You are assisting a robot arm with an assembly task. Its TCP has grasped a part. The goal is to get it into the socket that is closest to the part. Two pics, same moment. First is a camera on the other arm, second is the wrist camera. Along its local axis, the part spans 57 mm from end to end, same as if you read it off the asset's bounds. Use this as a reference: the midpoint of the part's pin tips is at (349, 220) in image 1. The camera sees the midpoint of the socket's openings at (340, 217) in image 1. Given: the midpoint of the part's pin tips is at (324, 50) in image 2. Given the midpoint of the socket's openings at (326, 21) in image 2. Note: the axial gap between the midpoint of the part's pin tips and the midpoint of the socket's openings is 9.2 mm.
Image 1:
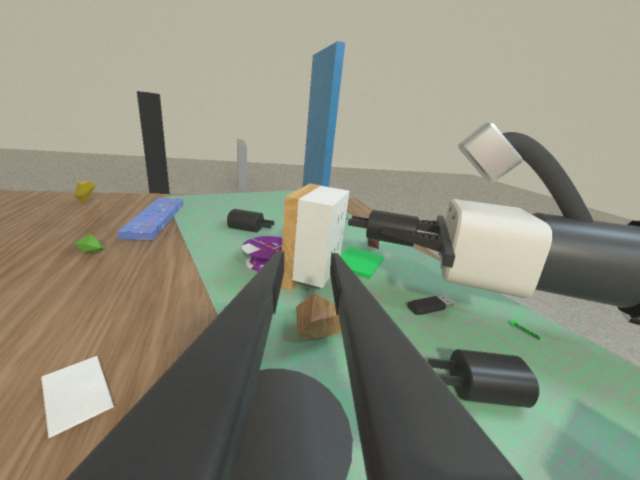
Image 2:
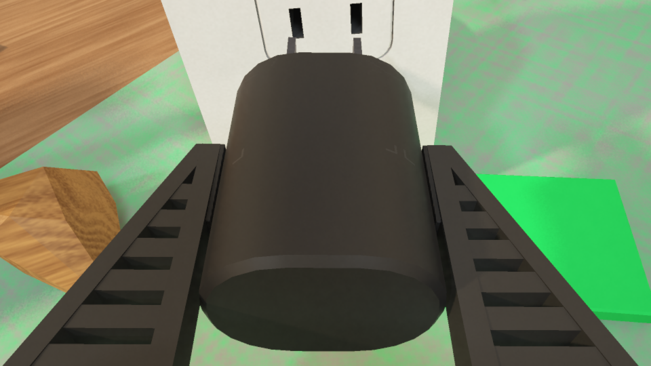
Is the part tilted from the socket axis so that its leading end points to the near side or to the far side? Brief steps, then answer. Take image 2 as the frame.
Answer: If it were straight, the part would be seen about 35° from end-on
It's seen about 34° from end-on
Its back end leans 35 - 34 = 1° to the near side, so its leading end points to the far side
=> Far side
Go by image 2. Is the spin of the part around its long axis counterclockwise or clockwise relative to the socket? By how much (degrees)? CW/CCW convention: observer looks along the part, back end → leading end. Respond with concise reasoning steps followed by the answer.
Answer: Across its leading end, its midline runs from (289, 49) to (359, 50)
Matched to the socket, that would run from (289, 52) to (359, 47)
So it's rolled about 5° clockwise
=> Clockwise, 5°
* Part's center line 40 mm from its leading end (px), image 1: (395, 228)
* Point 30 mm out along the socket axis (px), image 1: (373, 224)
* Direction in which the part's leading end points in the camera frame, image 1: [-0.94, -0.19, 0.28]
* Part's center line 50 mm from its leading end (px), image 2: (323, 264)
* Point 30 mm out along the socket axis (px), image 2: (330, 118)
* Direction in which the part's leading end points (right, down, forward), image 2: [0.00, -0.75, 0.66]
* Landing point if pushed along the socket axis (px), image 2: (323, 24)
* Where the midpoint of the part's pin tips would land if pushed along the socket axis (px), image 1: (339, 218)
